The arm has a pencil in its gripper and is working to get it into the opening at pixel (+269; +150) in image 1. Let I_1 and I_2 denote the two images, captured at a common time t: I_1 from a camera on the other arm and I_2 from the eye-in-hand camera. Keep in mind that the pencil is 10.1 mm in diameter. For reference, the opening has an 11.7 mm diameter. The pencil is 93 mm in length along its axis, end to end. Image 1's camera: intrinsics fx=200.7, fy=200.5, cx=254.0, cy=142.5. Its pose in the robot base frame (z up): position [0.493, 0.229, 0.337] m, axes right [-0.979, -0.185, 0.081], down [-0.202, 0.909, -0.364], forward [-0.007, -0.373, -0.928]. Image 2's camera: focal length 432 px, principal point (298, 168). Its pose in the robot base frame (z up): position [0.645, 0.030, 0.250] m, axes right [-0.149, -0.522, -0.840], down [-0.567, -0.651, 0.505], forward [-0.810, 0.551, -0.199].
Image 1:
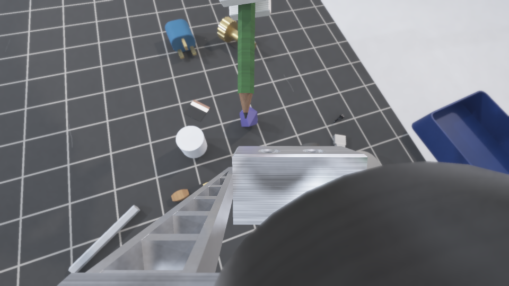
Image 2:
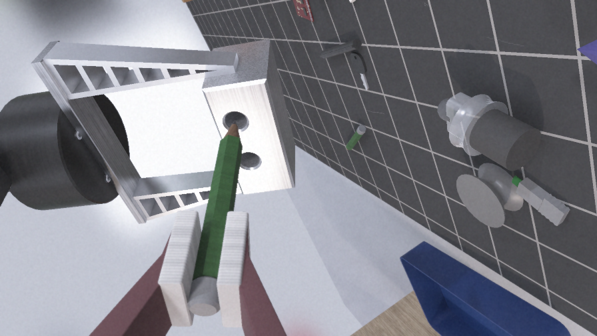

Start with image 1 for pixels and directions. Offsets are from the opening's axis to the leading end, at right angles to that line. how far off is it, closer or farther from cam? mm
farther, 5.7 mm
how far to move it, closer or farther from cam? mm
closer, 5.7 mm
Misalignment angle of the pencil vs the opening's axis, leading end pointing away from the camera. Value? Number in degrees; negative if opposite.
1
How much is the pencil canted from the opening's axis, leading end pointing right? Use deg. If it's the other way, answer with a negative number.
-1
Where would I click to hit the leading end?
(245, 118)
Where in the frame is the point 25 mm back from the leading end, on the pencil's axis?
(246, 77)
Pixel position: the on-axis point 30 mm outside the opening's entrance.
(269, 101)
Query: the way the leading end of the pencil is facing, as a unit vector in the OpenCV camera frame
[-0.01, 0.99, 0.14]
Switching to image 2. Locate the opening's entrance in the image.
(235, 122)
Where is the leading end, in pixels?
(235, 121)
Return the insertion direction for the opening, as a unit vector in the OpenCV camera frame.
[-0.01, -0.69, 0.73]
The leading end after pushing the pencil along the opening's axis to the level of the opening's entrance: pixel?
(239, 96)
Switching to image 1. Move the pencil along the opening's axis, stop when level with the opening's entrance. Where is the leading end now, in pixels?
(245, 149)
